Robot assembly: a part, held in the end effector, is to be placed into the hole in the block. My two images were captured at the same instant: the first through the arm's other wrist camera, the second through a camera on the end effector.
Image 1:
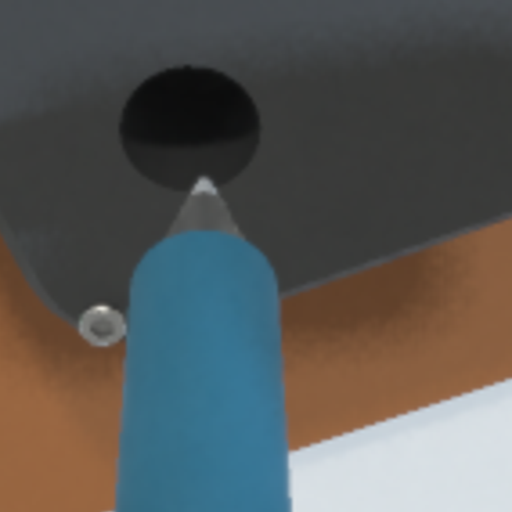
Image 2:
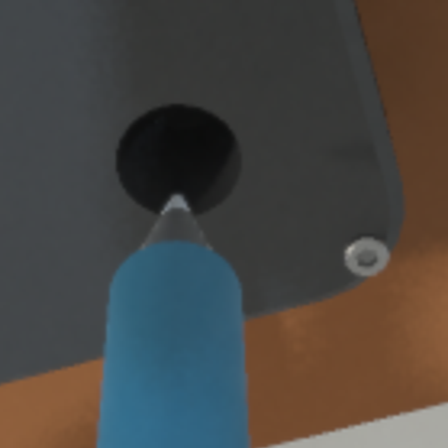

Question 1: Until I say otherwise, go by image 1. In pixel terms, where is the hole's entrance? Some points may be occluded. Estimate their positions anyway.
(190, 130)

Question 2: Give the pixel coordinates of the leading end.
(204, 184)

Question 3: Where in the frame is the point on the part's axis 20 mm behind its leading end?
(203, 309)

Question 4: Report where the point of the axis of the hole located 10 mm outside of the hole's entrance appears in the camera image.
(189, 182)

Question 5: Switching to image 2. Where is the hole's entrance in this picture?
(178, 162)

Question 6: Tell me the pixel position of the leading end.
(177, 200)

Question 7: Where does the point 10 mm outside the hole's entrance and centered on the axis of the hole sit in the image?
(178, 209)

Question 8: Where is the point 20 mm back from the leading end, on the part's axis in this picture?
(175, 312)

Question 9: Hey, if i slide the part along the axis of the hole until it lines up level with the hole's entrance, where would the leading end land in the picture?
(177, 150)

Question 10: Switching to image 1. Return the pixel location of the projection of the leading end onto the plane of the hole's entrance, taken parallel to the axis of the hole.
(204, 127)

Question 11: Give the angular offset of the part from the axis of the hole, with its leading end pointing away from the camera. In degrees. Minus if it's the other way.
0

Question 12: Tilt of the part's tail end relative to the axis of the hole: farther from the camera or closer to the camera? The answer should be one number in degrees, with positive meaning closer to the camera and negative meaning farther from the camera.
0

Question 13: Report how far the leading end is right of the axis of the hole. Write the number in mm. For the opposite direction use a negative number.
1.3
